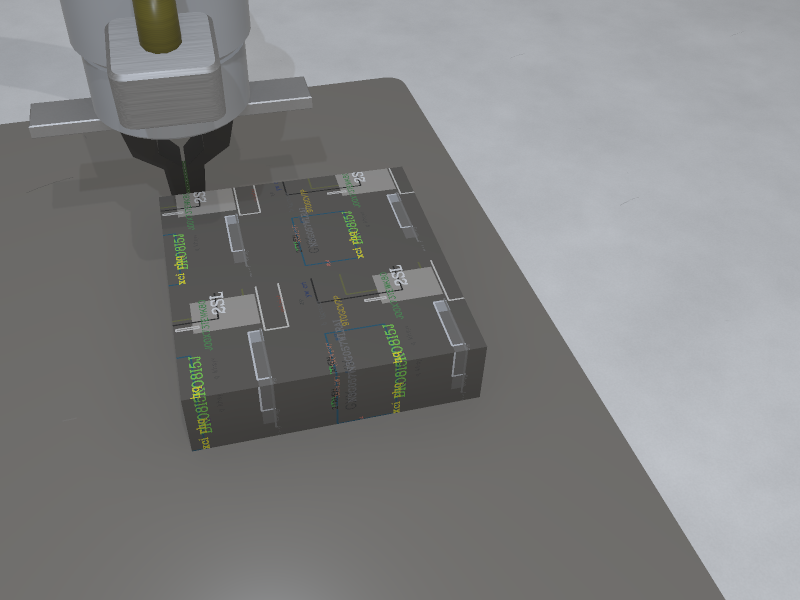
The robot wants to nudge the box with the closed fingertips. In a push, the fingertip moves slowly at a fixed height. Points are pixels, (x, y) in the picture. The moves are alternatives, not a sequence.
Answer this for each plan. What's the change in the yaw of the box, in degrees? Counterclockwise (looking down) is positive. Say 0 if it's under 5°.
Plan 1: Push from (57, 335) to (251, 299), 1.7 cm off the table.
0
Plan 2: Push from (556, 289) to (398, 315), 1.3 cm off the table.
-7
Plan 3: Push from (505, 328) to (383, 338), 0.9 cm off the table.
-12
